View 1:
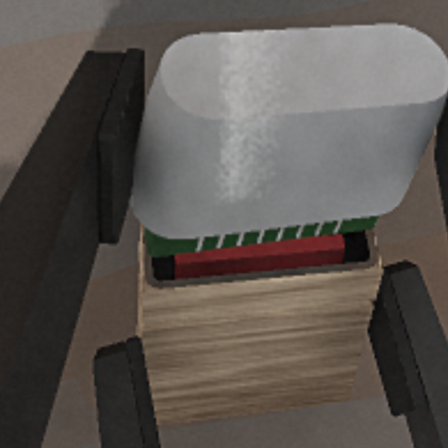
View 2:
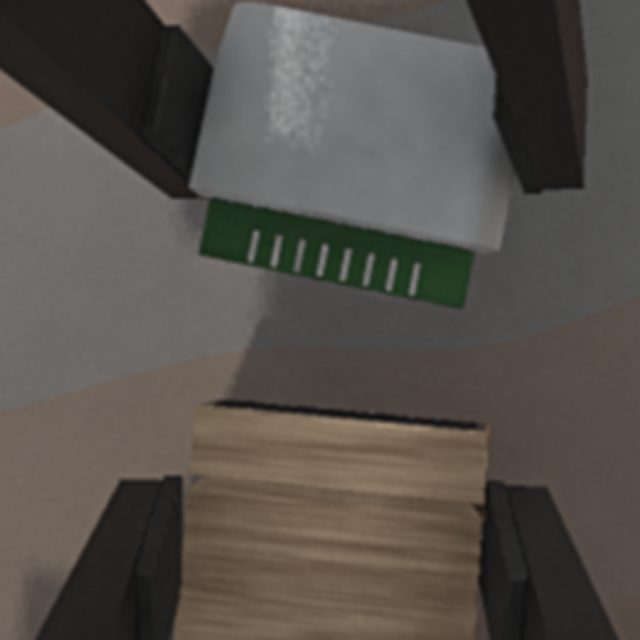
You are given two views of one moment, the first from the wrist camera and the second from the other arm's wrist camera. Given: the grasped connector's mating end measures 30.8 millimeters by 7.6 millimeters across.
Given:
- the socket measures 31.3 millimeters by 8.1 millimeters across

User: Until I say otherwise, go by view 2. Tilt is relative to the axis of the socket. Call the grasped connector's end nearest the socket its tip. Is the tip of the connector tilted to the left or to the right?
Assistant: The tip is tilted to the left.

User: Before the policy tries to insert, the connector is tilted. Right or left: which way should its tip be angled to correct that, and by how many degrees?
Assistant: Right, 7 degrees

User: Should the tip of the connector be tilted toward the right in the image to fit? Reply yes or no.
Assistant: yes

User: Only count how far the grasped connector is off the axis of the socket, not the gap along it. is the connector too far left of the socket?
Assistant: yes

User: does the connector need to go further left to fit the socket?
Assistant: no

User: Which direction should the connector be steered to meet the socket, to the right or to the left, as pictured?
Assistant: It should be steered to the right.

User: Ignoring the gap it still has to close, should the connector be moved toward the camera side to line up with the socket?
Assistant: No

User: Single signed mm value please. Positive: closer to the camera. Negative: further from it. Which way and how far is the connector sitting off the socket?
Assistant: 5.3
